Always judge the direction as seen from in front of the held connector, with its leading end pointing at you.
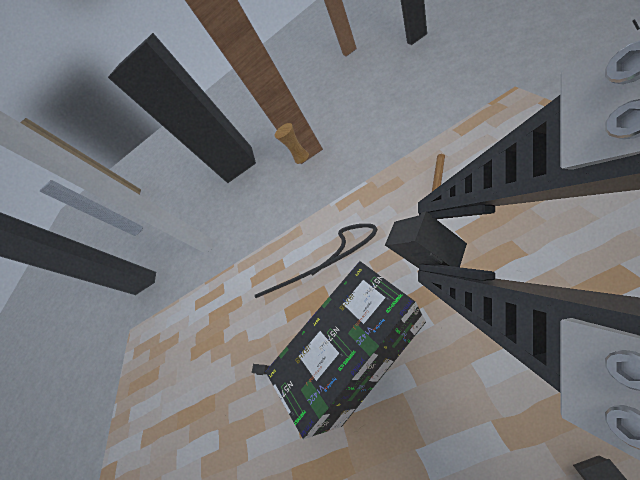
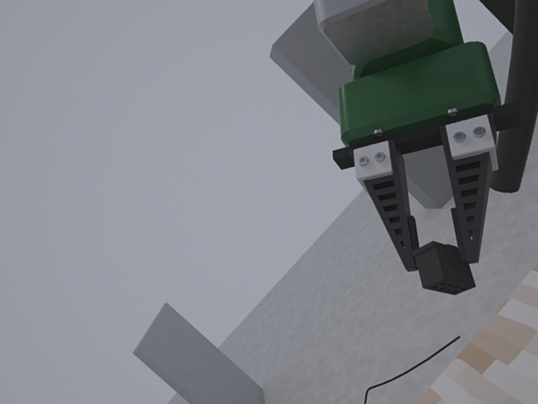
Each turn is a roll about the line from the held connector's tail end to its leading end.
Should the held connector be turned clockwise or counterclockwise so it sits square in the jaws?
clockwise
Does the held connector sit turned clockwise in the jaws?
no
